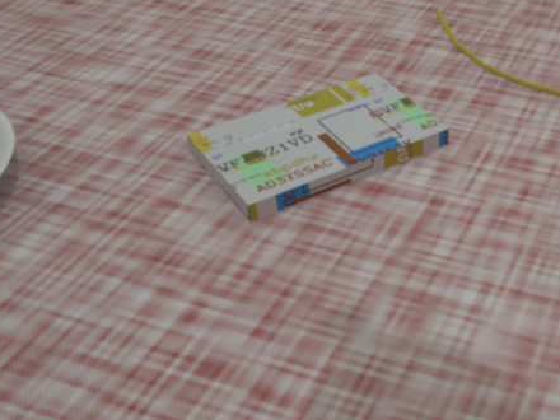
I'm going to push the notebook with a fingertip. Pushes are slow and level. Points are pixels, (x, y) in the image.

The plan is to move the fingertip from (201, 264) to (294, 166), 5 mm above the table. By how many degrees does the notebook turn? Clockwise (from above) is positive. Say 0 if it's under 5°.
0
